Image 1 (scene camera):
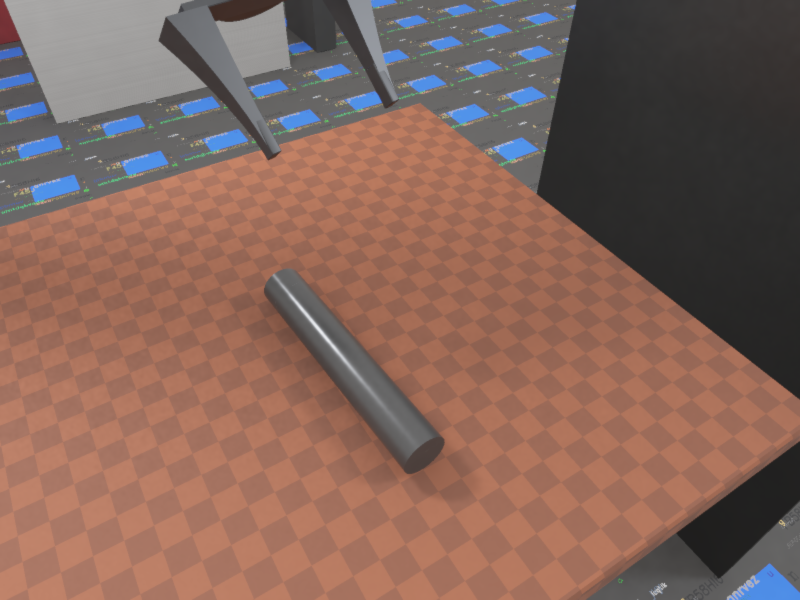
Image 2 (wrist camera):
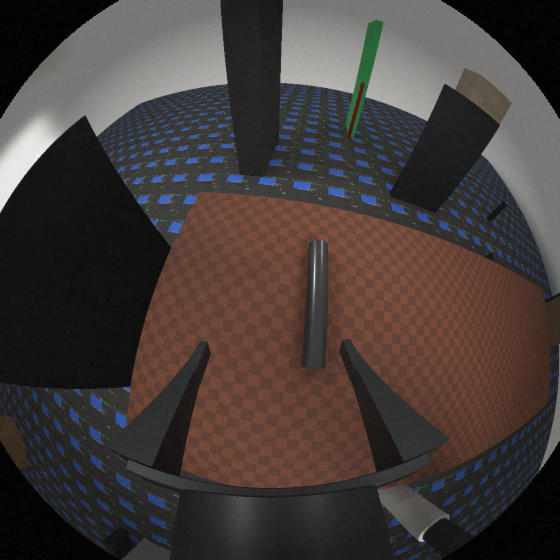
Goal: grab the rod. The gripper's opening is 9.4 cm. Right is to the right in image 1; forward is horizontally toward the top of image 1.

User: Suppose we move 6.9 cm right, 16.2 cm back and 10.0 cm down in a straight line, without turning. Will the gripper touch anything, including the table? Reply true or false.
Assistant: false
